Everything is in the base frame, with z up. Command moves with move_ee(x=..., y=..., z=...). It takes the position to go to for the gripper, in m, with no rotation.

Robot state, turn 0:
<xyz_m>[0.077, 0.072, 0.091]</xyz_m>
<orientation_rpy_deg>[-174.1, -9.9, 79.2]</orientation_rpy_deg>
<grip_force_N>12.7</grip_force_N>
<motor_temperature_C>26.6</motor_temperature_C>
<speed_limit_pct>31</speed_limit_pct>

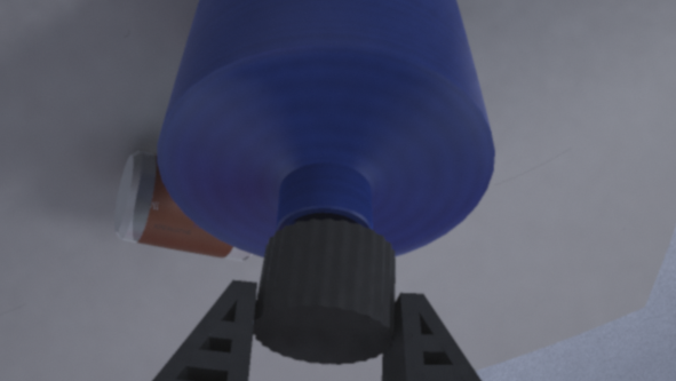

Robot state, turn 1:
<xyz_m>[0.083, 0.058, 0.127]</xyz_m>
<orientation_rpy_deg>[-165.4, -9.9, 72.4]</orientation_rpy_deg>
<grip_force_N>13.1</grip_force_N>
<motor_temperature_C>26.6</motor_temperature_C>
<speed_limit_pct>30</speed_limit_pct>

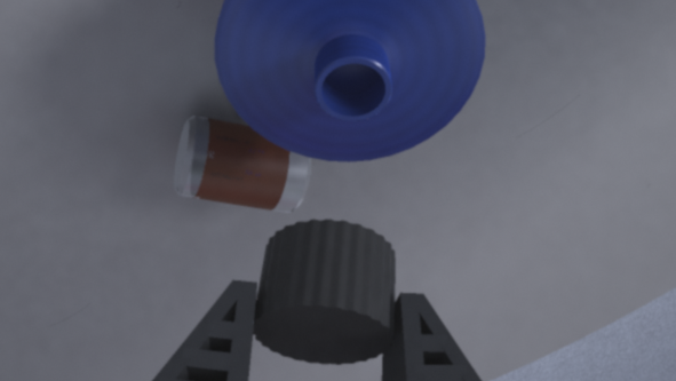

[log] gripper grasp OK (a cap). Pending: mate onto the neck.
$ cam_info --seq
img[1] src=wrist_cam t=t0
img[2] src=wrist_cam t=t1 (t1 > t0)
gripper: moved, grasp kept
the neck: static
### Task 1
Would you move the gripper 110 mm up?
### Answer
move_ee(x=0.083, y=0.058, z=0.237)
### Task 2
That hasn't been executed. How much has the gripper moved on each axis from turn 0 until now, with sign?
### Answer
[0.006, -0.014, 0.036]
